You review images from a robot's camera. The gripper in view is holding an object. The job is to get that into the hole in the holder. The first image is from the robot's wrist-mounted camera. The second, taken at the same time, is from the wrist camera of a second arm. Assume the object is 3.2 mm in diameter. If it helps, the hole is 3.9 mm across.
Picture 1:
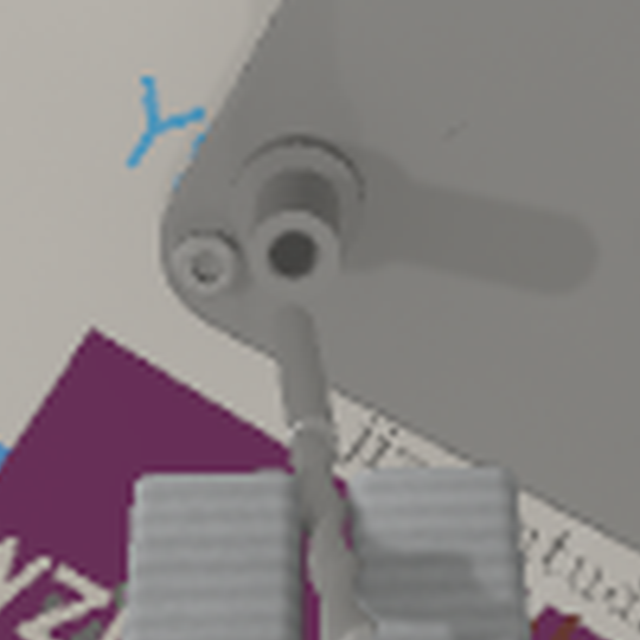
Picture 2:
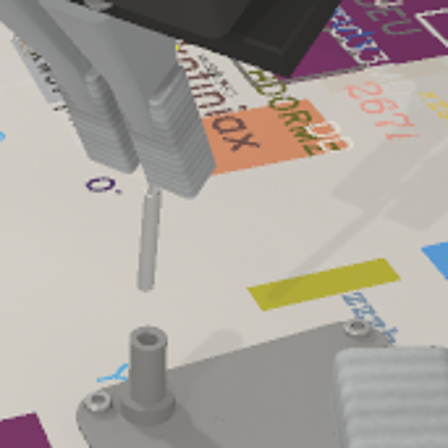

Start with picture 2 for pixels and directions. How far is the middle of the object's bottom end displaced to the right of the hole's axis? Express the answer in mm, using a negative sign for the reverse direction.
-0.7
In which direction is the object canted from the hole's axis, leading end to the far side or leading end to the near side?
far side
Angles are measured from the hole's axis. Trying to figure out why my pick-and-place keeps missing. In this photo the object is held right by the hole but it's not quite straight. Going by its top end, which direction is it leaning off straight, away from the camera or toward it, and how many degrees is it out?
Toward the camera, 4°
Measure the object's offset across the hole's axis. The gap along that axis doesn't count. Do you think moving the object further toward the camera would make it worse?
Yes
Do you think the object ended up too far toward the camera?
Yes
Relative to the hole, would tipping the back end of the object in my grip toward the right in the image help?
No
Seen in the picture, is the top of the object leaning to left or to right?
right
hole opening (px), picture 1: (294, 255)
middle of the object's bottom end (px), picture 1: (291, 323)
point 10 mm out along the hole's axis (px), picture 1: (291, 292)
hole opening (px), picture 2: (148, 338)
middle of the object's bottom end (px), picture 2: (145, 287)
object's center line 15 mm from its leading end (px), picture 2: (150, 226)
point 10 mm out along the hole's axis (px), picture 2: (148, 297)
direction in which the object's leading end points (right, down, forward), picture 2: [-0.07, 0.79, 0.61]
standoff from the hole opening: 13.4 mm
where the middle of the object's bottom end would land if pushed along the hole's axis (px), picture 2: (144, 341)
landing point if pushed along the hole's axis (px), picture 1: (295, 271)
